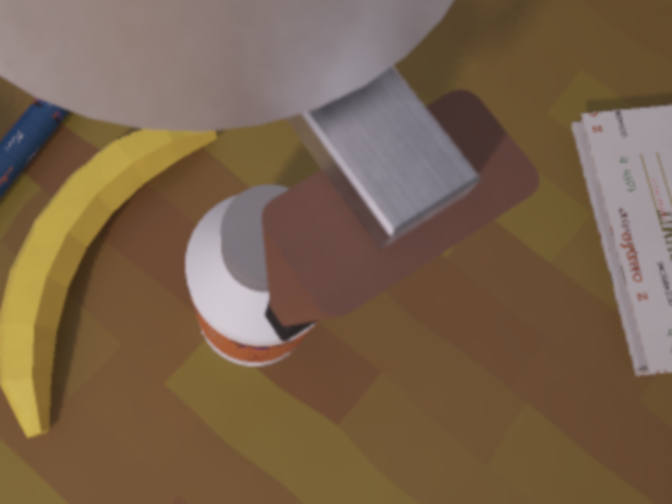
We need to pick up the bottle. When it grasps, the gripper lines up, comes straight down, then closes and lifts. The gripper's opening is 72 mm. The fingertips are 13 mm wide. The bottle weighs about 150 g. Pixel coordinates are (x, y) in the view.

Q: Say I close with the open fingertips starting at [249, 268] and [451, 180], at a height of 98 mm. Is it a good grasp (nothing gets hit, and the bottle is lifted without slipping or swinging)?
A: No
